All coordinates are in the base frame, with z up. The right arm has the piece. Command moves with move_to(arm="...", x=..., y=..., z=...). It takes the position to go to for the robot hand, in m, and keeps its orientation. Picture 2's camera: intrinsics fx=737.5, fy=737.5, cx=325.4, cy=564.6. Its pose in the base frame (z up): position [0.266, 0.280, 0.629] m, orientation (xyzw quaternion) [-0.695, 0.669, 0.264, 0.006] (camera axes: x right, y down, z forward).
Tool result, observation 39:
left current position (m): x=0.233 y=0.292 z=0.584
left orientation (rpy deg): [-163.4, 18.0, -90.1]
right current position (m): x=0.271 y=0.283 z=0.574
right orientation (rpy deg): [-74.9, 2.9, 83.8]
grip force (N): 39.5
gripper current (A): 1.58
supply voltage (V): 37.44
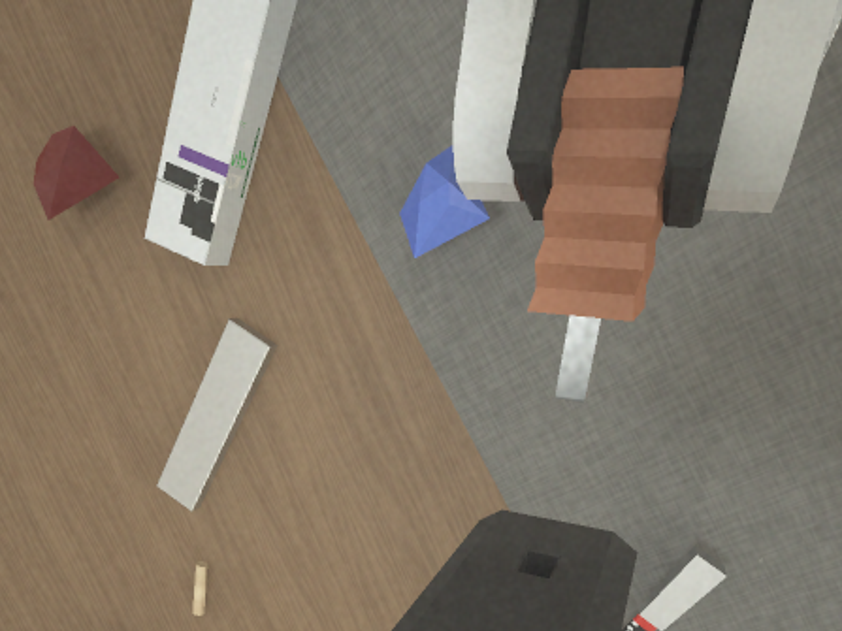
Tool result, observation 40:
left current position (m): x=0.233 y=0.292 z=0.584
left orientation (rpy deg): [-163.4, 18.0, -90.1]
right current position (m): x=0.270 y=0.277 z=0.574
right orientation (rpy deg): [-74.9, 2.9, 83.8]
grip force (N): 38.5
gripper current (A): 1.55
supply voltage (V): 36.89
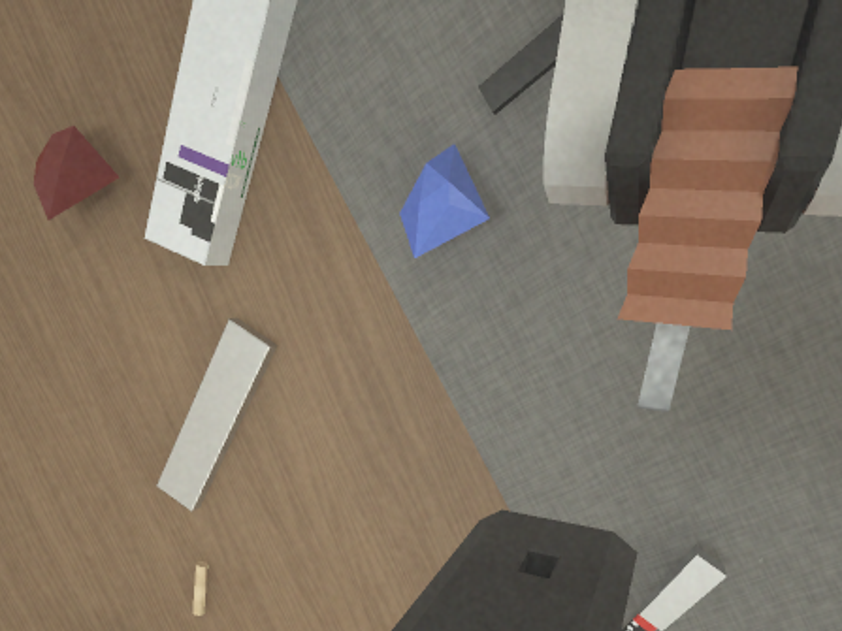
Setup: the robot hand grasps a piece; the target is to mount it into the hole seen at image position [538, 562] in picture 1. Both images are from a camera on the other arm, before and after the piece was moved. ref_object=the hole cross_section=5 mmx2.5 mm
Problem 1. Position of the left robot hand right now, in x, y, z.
x=0.233 y=0.292 z=0.584
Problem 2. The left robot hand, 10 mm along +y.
move_to(arm="left", x=0.233, y=0.302, z=0.584)
